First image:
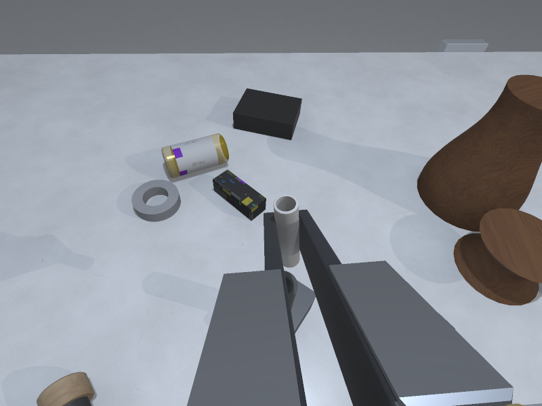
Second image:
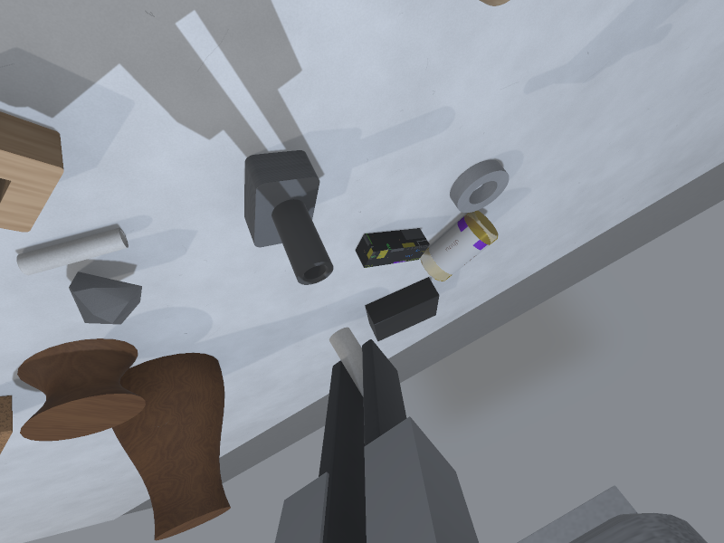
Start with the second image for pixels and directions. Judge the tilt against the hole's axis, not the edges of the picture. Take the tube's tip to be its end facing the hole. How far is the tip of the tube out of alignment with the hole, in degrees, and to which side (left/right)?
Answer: 8 degrees, left
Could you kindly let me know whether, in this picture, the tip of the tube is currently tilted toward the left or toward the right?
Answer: The tip is tilted toward the left.
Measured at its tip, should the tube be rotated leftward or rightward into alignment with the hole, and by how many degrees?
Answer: Rightward, 8°
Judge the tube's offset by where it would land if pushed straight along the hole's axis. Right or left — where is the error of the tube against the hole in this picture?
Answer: Left
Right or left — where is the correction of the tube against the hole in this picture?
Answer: Right
